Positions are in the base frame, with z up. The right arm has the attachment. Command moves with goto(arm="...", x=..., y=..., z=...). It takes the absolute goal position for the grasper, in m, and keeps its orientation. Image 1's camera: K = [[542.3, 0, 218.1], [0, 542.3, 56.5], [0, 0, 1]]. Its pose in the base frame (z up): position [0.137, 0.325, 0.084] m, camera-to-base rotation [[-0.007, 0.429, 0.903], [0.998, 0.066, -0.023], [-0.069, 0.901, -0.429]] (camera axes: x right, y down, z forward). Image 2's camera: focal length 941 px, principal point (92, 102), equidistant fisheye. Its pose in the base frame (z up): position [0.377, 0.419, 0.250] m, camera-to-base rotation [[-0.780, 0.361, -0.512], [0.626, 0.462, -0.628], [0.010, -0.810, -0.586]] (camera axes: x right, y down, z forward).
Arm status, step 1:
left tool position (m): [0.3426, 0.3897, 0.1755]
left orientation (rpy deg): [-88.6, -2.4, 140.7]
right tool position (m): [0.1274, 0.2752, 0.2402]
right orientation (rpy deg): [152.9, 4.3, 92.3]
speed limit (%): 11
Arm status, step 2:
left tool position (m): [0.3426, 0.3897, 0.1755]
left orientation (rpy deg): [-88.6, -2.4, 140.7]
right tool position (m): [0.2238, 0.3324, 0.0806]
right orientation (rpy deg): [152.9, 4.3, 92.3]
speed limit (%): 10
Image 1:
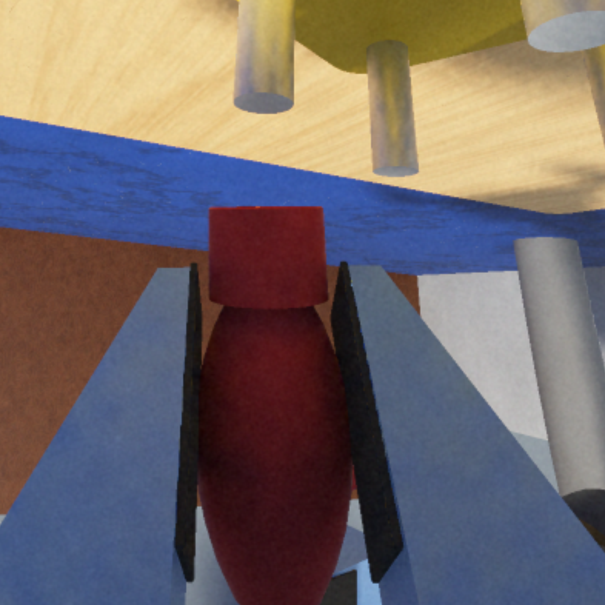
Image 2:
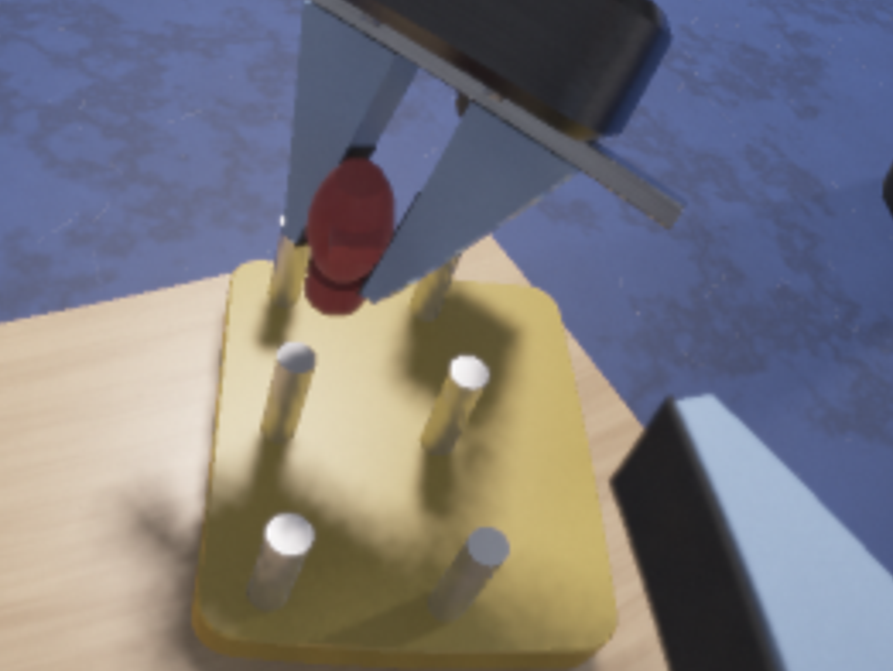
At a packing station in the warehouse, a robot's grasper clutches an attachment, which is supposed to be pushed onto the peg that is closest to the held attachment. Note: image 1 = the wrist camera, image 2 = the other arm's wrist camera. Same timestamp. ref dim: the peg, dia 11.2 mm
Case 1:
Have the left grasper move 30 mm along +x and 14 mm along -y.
goto(arm="left", x=0.3726, y=0.3757, z=0.1755)
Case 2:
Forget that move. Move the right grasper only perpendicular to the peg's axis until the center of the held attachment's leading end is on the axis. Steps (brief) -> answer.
Now at [0.2238, 0.3324, 0.0806]
Move by [0.0102, -0.0002, 0.0000]
x: 0.2238 + 0.0102 = 0.2340
y: 0.3324 - 0.0002 = 0.3322
z: 0.0806 + 0.0000 = 0.0806
Answer: goto(arm="right", x=0.2340, y=0.3322, z=0.0806)
